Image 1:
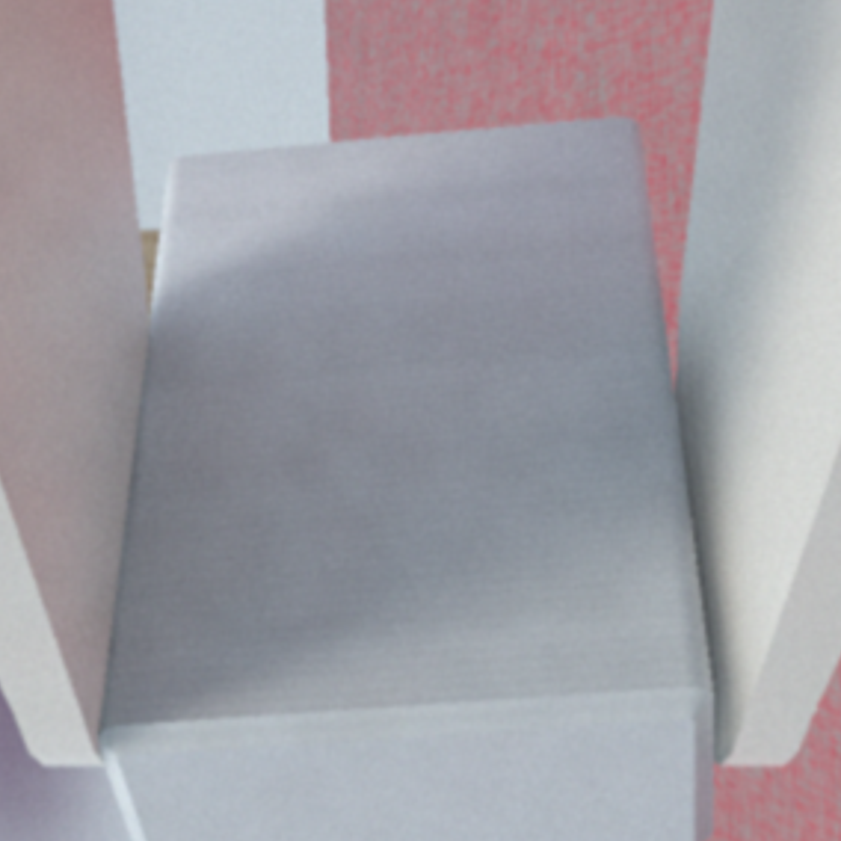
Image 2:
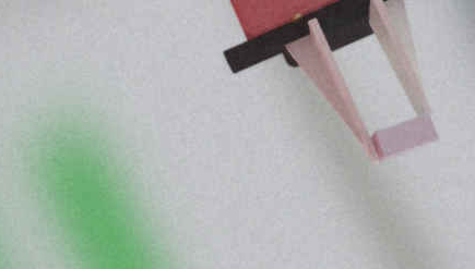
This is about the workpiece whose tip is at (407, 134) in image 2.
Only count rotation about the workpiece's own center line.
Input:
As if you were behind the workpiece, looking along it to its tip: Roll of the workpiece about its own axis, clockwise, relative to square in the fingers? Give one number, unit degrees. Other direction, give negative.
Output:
-6
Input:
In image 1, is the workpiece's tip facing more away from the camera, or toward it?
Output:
Away
